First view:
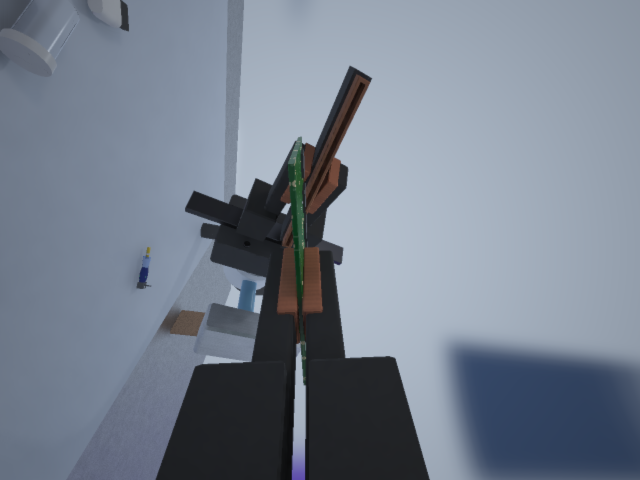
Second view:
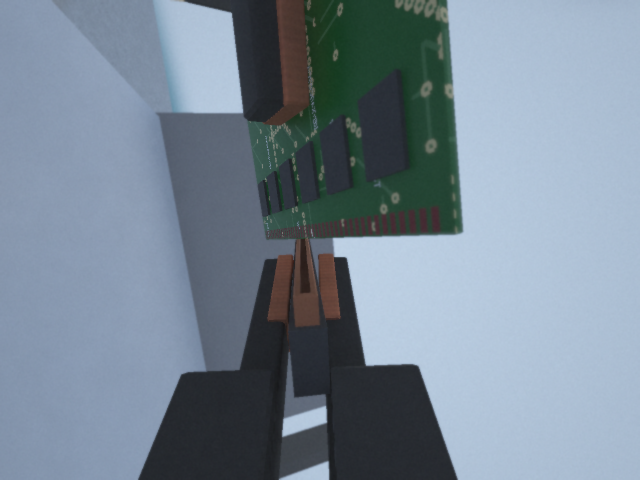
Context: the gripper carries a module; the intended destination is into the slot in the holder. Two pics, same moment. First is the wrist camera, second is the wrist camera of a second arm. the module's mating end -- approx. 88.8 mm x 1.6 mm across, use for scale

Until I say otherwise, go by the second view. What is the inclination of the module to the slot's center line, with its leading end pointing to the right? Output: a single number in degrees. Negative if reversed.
4.2
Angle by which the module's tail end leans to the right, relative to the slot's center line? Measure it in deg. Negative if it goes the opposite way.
-4.2
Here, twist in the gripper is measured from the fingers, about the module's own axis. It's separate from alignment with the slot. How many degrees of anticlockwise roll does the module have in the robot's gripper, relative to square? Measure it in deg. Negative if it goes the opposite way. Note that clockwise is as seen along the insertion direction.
0.0
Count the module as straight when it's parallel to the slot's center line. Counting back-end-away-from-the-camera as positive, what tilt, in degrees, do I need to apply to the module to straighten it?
-8.7 degrees
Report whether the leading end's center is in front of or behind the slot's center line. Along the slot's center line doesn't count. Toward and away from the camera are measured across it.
In front
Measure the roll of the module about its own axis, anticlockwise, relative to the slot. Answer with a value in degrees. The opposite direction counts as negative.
24.5
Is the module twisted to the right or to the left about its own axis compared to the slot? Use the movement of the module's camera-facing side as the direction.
Right
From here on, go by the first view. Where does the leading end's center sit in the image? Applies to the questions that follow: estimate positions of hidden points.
(304, 227)
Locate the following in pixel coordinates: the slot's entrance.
(317, 181)
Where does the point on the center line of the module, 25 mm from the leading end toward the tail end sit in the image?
(302, 251)
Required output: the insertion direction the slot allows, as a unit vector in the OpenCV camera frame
[-0.04, -0.64, 0.76]
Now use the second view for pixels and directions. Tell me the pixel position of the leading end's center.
(311, 238)
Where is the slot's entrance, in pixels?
(302, 245)
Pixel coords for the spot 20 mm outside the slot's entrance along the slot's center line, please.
(299, 193)
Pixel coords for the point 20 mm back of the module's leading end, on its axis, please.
(301, 167)
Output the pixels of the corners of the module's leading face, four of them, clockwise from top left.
(267, 239), (270, 239), (448, 233), (440, 235)
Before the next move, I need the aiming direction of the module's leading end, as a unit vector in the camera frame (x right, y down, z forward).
[0.13, 0.99, 0.11]
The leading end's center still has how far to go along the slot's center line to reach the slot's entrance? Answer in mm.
7.5 mm
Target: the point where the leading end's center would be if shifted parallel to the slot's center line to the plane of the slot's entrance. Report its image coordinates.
(312, 263)
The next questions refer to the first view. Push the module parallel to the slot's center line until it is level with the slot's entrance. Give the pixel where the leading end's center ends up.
(304, 220)
